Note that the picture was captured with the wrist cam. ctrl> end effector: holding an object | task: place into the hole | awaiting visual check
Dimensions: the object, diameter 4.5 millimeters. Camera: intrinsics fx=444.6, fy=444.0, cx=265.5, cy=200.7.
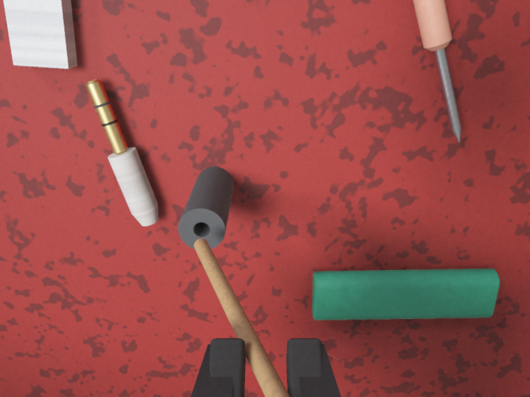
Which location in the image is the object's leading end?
(200, 244)
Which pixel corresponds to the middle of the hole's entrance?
(201, 229)
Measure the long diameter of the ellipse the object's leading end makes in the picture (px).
14
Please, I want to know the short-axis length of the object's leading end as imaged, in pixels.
12
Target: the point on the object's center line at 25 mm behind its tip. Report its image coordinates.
(223, 290)
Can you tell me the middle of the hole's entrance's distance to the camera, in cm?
15.7 cm
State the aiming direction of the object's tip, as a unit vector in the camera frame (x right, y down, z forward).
[-0.37, -0.42, 0.83]
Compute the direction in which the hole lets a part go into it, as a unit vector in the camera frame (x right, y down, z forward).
[0.00, -0.40, 0.92]
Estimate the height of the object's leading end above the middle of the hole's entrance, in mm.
13
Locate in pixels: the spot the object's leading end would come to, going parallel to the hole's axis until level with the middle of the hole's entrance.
(205, 227)
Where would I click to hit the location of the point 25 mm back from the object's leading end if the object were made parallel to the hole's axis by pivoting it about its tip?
(188, 289)
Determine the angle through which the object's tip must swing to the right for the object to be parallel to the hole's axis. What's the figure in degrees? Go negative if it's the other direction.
+22
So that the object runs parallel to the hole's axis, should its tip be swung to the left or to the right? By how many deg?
22° right
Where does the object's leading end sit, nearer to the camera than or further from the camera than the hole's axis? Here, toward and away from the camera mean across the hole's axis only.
nearer
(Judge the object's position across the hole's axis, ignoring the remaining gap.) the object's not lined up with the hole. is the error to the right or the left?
to the right
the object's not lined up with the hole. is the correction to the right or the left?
to the left
